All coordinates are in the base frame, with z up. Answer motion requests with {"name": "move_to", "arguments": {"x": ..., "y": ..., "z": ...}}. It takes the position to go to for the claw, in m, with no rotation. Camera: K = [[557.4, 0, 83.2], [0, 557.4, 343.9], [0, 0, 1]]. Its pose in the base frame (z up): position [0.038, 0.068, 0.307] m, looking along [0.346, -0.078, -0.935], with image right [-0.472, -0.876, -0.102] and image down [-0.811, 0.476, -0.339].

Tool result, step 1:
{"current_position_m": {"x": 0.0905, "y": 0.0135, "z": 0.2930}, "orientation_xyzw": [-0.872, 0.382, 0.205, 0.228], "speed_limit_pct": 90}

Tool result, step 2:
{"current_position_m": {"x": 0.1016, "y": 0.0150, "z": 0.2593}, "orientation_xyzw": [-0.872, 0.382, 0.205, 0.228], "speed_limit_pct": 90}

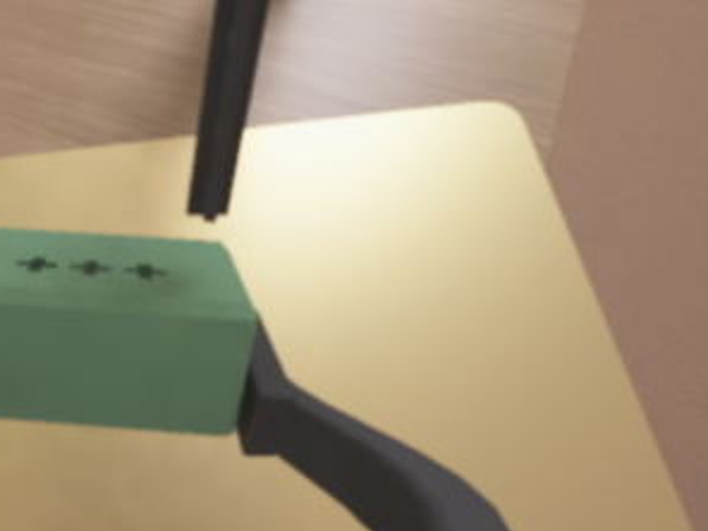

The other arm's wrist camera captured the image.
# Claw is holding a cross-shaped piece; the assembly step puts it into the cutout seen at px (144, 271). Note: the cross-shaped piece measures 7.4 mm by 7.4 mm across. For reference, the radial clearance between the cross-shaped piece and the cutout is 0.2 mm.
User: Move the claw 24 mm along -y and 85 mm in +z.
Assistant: {"name": "move_to", "arguments": {"x": 0.1016, "y": -0.0090, "z": 0.3443}}

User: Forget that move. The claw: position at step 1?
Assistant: {"x": 0.0905, "y": 0.0135, "z": 0.2930}

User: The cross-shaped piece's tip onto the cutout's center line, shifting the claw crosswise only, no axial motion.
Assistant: {"name": "move_to", "arguments": {"x": 0.1064, "y": 0.0238, "z": 0.2608}}
